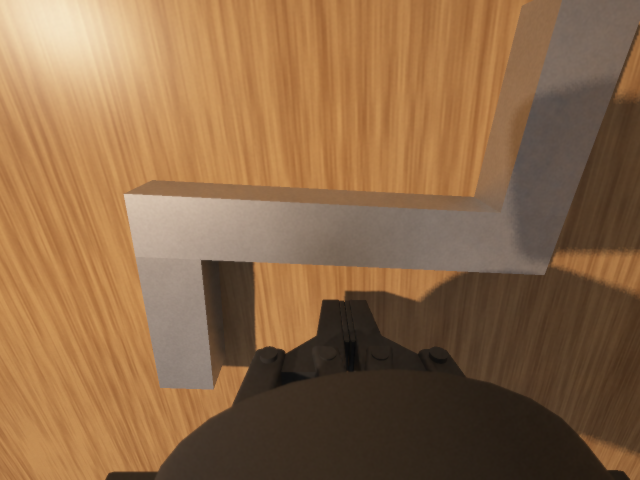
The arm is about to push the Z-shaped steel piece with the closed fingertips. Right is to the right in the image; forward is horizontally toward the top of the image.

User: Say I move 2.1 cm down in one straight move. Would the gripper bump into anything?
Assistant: Yes.

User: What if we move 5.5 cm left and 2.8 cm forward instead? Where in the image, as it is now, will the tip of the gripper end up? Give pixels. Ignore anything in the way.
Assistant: (170, 243)

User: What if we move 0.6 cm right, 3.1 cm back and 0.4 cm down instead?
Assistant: (354, 372)

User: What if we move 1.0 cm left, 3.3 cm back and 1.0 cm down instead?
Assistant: (314, 366)

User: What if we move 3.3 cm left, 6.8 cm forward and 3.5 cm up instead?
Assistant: (174, 103)
